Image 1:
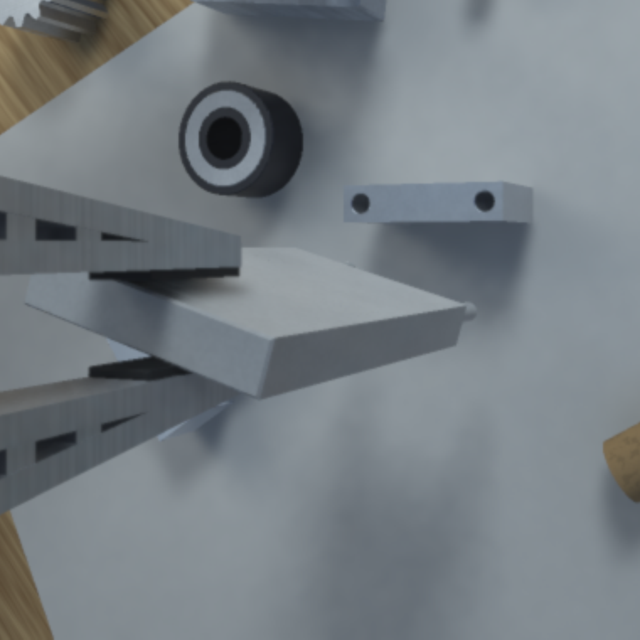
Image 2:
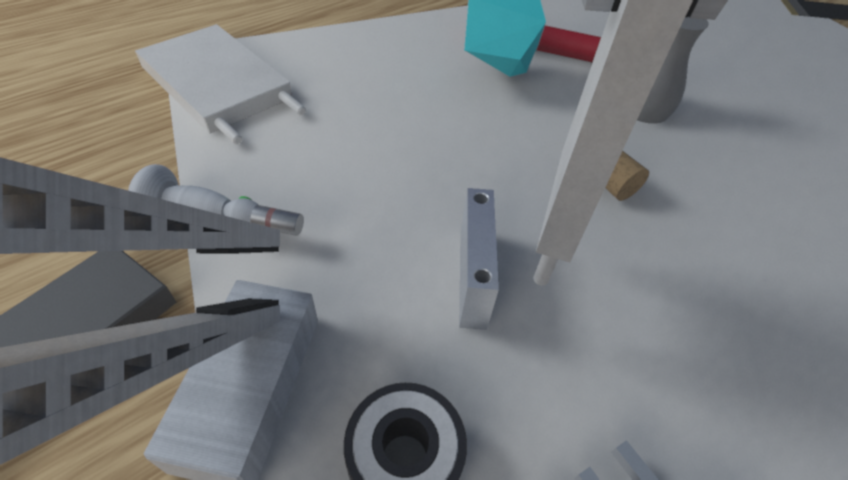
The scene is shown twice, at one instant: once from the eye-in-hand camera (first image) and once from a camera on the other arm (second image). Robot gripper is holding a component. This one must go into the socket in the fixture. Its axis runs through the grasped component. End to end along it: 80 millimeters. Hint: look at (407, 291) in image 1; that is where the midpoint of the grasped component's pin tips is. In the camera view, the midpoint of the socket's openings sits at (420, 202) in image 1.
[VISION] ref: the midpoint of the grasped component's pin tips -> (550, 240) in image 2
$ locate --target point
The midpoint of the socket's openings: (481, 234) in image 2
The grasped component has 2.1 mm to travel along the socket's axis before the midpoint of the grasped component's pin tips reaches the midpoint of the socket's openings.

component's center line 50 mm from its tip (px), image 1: (274, 305)
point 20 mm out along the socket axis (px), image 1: (377, 197)
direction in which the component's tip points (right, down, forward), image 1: [0.33, 0.00, 0.94]
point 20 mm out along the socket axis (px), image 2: (492, 184)
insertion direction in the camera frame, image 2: [-0.05, 0.64, 0.77]
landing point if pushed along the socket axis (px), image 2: (548, 245)
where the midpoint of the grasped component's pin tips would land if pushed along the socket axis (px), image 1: (411, 290)
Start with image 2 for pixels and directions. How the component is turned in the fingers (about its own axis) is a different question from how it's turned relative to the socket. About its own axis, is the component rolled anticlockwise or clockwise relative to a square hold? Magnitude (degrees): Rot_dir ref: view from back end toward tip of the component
clockwise, 16°
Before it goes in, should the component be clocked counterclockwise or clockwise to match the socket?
counterclockwise
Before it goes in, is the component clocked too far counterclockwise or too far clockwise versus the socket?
clockwise
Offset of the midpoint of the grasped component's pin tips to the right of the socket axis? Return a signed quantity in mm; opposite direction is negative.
19.0
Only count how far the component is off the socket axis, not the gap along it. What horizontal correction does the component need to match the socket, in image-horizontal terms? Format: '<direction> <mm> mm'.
left 19.0 mm
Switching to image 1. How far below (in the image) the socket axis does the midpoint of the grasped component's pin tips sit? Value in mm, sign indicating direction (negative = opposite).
19.1
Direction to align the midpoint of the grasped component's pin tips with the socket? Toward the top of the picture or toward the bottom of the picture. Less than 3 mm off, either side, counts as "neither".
up
